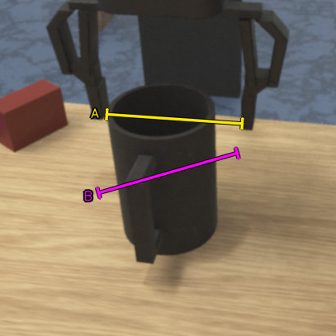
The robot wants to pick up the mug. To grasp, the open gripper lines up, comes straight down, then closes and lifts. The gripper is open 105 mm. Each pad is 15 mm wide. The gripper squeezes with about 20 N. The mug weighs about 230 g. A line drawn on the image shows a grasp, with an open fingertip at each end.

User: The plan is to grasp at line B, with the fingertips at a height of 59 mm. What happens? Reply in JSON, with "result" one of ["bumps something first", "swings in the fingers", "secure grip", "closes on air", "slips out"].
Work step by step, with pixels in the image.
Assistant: Open fingertips: (98, 192) and (237, 153)
Way in: clear.
The fingers overlap it by 44 mm from their tips.
Width at the pads: 71 mm
Once gripped, the pads press on it about 10° from head-on.
Weight: about 230 g
Center of mass: (164, 181), 10 mm horizontally from the middle of where it's gripped
The pads can hold that.
Answer: {"result": "secure grip"}
